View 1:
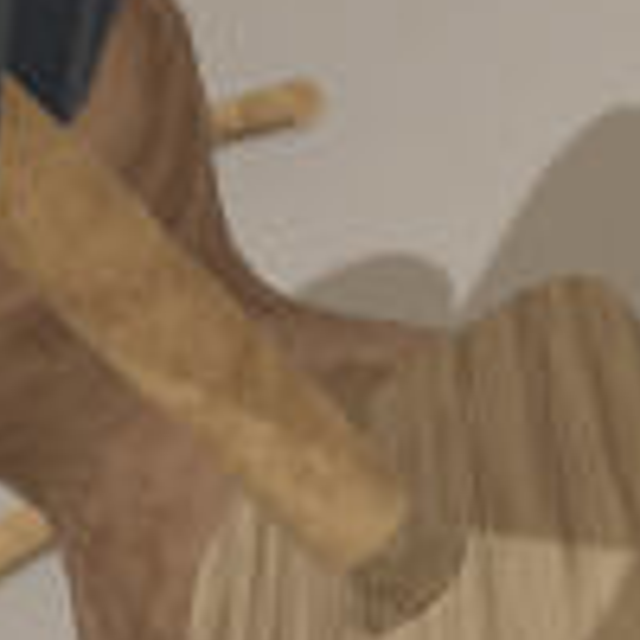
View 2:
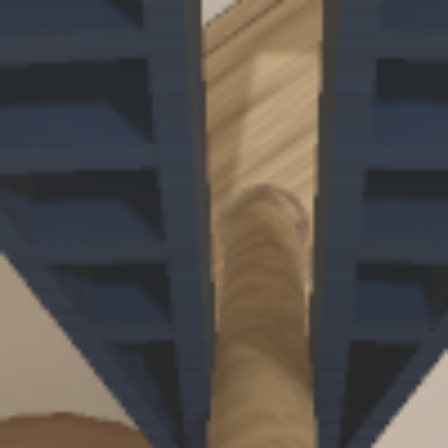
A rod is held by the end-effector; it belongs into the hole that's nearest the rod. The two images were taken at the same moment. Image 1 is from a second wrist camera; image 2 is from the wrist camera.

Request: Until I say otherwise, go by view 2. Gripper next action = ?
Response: It's lined up and straight, so guide it straight in.
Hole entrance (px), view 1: (406, 574)
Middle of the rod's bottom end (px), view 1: (362, 525)
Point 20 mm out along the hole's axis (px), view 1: (241, 403)
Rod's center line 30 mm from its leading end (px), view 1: (96, 255)
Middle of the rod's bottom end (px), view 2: (262, 238)
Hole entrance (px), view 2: (263, 226)
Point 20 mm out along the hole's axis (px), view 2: (263, 273)
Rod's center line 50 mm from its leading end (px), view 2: (262, 389)
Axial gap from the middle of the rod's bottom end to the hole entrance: 0.6 cm
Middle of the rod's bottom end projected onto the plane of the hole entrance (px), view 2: (262, 225)
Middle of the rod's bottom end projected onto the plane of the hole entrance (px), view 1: (408, 573)
